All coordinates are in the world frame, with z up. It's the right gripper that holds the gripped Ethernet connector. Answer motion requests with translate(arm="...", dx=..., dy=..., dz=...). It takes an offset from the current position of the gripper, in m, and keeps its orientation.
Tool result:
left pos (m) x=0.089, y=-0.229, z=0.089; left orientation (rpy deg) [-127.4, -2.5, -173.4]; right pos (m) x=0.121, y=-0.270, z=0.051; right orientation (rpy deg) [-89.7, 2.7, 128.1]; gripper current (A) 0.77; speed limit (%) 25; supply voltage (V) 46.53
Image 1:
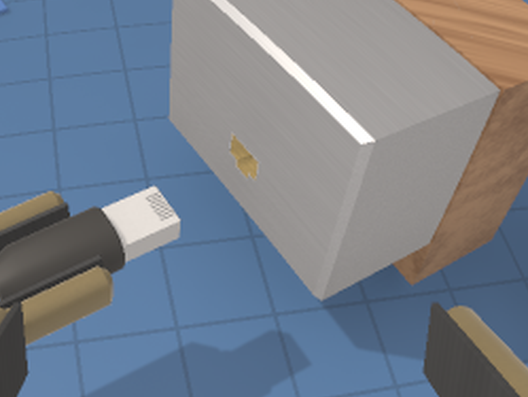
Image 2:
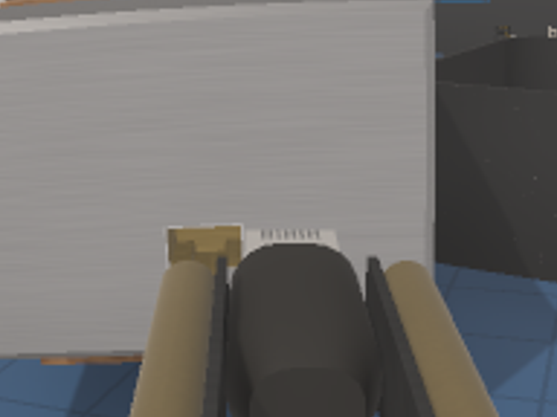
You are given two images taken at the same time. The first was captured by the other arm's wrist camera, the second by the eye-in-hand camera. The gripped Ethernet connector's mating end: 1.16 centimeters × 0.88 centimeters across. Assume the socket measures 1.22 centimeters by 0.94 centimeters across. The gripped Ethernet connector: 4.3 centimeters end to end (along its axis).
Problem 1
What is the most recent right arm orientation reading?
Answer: [-89.7, 2.7, 128.1]
